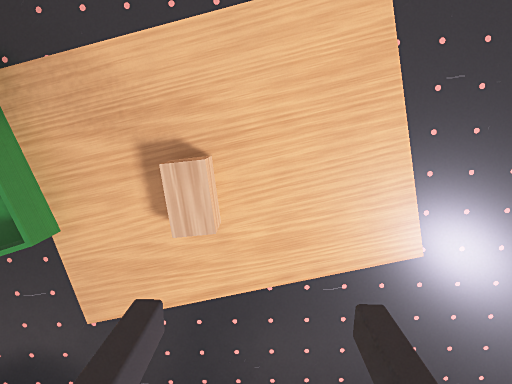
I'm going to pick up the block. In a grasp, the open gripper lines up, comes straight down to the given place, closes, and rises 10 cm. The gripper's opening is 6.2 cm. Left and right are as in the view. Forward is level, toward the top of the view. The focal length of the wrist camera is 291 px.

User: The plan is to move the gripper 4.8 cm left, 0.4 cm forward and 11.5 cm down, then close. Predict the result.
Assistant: It's held firmly, and lifts cleanly.

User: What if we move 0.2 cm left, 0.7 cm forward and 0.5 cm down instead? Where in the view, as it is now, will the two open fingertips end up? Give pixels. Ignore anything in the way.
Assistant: (160, 290) and (343, 294)

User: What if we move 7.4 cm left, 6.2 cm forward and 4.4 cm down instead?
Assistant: (19, 124) and (160, 126)

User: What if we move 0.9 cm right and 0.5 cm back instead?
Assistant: (193, 330) and (381, 335)
